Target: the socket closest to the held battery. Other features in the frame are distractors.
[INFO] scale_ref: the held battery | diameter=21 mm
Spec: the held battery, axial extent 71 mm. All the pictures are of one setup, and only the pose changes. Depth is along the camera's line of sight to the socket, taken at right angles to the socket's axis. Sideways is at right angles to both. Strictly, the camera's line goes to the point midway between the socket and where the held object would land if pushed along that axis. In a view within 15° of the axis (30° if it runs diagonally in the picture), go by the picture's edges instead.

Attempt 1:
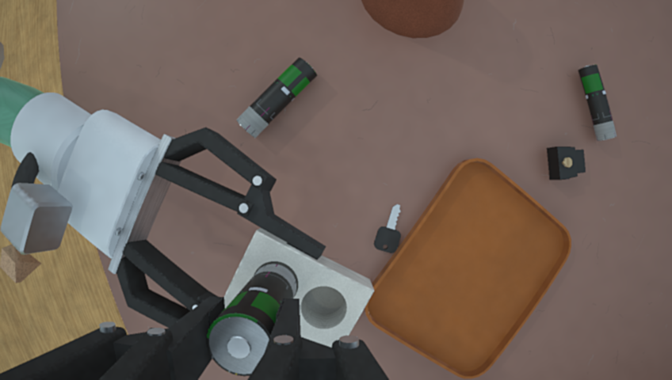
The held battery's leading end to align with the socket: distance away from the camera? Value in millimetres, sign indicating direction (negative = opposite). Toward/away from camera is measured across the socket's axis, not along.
-0.5
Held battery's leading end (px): (274, 285)
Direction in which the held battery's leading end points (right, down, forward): [-0.01, -0.01, 1.00]
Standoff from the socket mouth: 1.5 mm

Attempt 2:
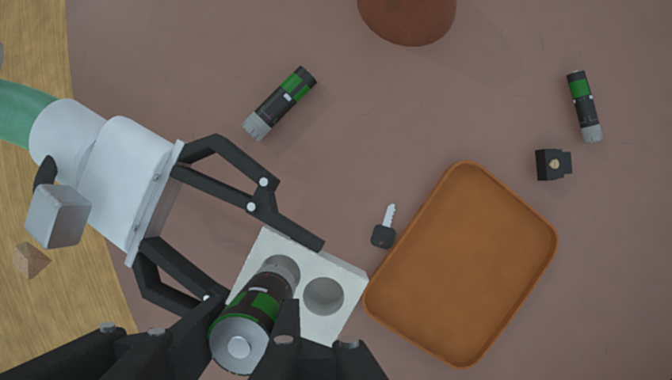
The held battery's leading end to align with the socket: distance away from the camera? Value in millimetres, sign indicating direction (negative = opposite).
0.0
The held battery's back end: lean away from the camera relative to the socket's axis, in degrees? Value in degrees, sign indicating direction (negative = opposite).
0
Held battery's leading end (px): (273, 285)
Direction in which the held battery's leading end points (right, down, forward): [-0.02, -0.01, 1.00]
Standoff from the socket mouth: 21.3 mm

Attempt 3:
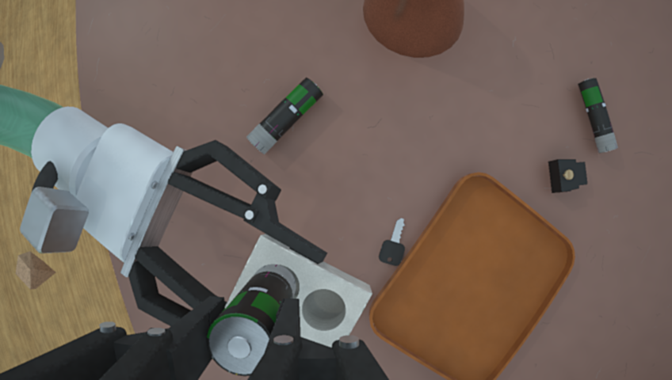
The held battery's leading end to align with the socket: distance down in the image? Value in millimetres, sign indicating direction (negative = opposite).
2.6
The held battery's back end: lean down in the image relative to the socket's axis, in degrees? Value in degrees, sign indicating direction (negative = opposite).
4
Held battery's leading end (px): (273, 285)
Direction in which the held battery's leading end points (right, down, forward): [-0.02, -0.01, 1.00]
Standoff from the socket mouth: 10.6 mm
